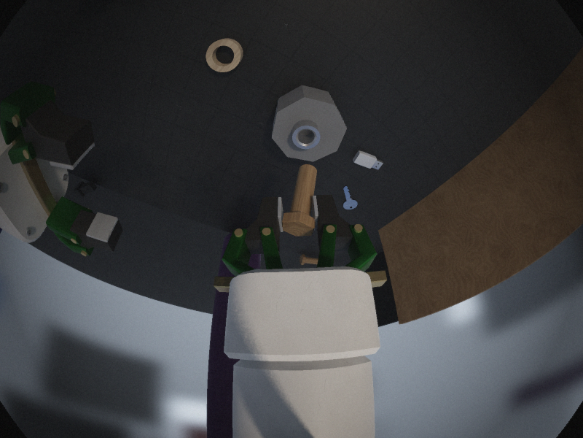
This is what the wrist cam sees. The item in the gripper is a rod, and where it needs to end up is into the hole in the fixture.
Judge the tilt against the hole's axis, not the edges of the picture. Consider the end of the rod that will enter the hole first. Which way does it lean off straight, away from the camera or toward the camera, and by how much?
Toward the camera, 7°

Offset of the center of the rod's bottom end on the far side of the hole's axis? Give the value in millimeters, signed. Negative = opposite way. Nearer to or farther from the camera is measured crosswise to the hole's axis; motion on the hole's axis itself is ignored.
0.7

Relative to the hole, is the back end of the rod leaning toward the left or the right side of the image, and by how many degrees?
Toward the left side, 12 degrees

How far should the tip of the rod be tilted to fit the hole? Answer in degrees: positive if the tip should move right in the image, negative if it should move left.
-12°

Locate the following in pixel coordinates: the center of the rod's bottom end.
(308, 169)

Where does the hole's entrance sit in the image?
(306, 137)

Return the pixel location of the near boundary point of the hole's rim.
(305, 130)

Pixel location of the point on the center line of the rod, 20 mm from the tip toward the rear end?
(304, 191)

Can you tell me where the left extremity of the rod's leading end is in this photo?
(301, 168)

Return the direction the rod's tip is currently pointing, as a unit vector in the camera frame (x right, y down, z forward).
[0.18, -0.87, 0.47]

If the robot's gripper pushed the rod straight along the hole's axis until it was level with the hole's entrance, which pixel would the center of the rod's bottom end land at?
(304, 138)

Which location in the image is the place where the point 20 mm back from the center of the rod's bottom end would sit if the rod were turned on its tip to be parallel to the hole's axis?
(310, 188)
